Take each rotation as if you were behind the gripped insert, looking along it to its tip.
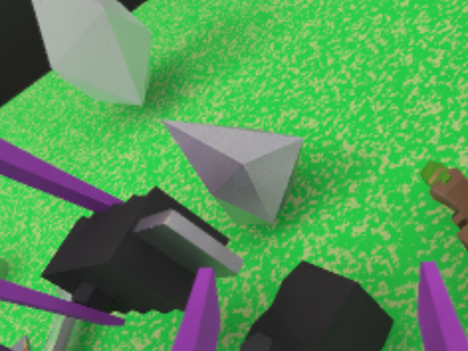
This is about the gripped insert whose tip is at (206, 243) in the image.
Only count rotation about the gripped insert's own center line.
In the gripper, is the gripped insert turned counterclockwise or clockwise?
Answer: Counterclockwise

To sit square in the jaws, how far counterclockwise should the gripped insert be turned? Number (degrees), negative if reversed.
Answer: -12

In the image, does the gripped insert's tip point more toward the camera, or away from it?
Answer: Toward
